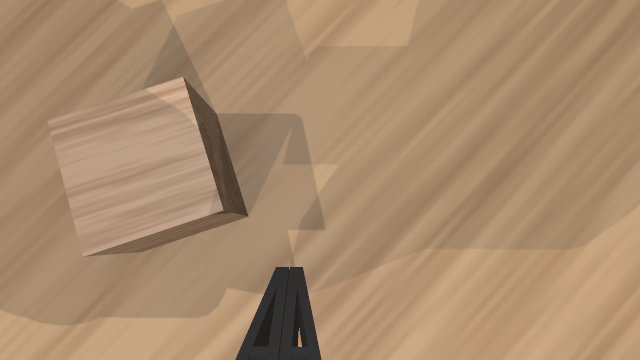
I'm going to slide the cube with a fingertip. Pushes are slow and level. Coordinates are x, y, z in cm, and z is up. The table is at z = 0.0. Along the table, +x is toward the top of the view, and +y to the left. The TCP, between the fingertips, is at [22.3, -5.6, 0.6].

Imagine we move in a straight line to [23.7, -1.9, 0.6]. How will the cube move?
It slides, and turns clockwise by about 25° (seen from above).

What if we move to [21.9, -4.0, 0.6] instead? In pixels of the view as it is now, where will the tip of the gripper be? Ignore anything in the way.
[233, 301]

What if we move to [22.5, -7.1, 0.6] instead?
[348, 276]
